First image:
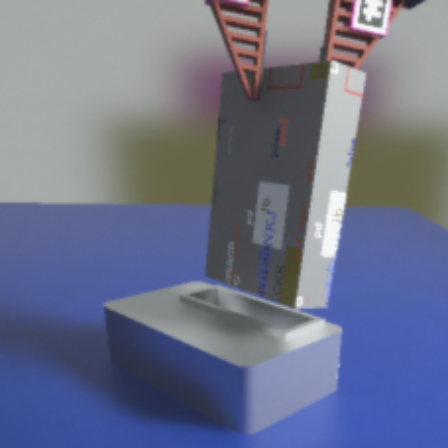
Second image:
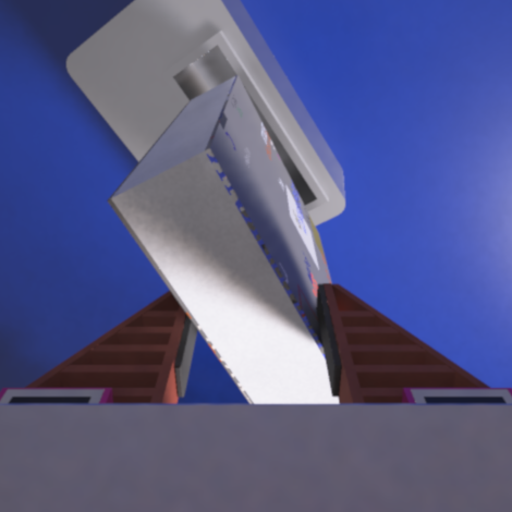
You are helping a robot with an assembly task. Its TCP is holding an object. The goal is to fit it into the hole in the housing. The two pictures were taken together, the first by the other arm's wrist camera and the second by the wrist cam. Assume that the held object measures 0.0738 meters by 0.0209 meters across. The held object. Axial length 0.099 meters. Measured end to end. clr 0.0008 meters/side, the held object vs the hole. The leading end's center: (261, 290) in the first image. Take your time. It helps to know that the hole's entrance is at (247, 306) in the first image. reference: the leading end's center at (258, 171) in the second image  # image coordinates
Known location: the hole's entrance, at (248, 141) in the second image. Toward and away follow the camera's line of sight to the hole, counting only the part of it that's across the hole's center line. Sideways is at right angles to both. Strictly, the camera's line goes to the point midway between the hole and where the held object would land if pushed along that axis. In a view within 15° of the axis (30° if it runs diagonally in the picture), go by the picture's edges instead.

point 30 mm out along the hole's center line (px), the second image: (235, 169)
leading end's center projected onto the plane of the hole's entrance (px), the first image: (261, 311)
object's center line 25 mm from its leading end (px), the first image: (267, 241)

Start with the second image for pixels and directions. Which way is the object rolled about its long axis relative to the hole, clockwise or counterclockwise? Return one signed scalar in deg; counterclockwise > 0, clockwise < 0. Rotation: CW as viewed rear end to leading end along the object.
-6
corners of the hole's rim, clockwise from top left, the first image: (187, 295), (217, 287), (315, 319), (285, 329)

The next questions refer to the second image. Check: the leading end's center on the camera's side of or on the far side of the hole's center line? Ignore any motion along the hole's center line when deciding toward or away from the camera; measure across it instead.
far side

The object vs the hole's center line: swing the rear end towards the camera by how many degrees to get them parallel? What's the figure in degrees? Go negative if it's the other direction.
-7

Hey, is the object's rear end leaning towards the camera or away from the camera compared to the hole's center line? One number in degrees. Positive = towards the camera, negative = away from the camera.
7

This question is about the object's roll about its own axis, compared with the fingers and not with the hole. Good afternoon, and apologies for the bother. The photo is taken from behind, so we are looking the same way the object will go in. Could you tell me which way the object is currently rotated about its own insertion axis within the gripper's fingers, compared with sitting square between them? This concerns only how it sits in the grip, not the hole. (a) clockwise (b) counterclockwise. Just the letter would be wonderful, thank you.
b

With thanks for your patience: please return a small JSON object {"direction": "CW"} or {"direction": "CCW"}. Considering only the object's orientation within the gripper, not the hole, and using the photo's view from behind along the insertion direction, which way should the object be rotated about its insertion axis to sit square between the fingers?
{"direction": "CW"}
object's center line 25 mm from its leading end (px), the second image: (257, 194)

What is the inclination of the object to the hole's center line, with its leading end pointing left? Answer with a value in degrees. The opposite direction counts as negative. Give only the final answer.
5
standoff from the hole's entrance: 11.0 mm
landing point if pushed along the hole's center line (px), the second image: (261, 161)
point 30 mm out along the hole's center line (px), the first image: (248, 250)

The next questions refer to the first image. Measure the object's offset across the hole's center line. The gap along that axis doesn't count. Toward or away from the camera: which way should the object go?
Away from the camera

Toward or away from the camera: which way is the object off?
Toward the camera

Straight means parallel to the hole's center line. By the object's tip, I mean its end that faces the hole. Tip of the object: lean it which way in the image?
Right

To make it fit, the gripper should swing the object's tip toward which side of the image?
Right

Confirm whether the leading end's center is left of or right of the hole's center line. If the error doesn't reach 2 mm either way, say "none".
right

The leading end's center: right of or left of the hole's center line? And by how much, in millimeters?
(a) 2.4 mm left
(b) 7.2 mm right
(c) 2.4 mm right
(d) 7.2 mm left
b
